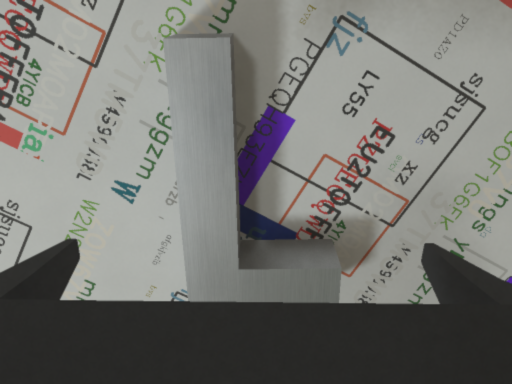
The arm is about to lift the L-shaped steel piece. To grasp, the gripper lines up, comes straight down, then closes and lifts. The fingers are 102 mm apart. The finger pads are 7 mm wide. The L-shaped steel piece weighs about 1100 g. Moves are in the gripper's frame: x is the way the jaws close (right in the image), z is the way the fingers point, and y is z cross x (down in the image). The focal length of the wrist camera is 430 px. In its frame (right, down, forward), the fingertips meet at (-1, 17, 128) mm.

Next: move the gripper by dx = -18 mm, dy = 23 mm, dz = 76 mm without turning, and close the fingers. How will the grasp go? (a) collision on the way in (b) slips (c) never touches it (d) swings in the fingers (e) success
e

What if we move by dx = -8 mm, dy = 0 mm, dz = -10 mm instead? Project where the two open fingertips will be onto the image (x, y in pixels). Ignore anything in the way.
(35, 267) and (407, 271)

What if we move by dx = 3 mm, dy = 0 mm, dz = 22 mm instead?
(110, 214) and (406, 218)

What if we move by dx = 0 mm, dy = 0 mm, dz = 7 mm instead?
(87, 238) and (414, 242)

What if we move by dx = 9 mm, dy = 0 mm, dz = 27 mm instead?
(134, 210) and (421, 213)
